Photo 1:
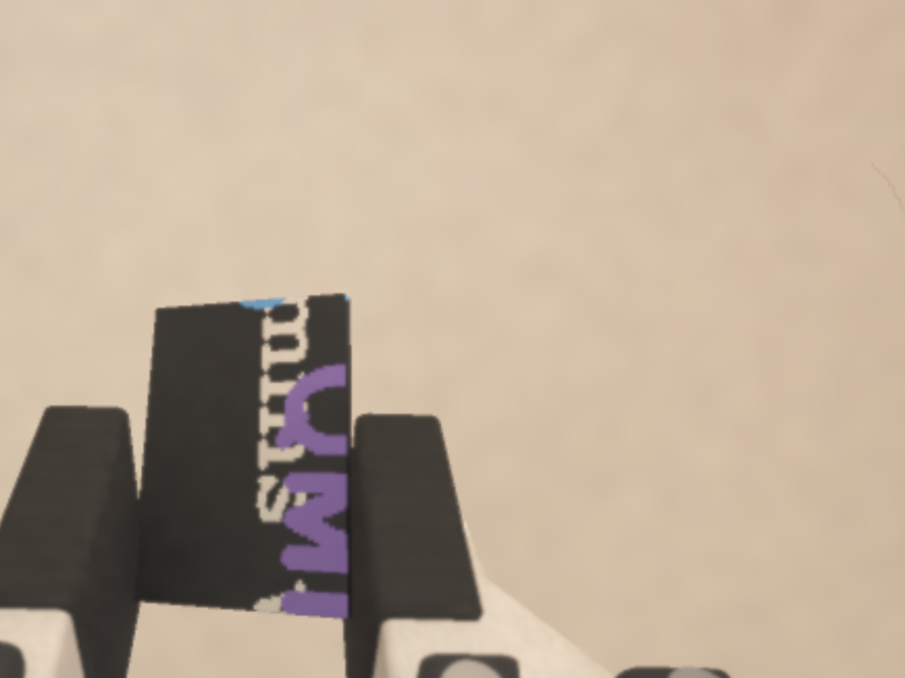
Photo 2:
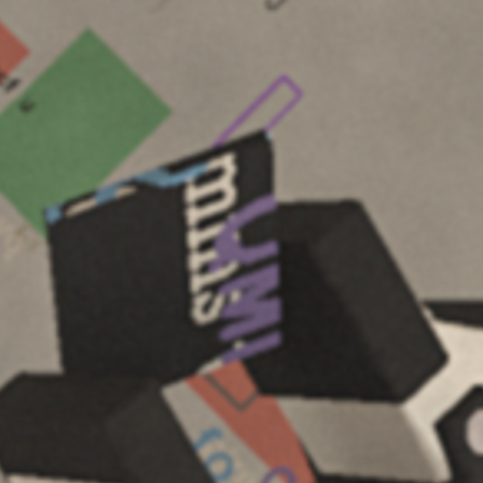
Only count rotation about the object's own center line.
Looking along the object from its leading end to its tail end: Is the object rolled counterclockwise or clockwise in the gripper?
clockwise

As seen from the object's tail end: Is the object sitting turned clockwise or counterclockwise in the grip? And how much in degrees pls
22° counterclockwise
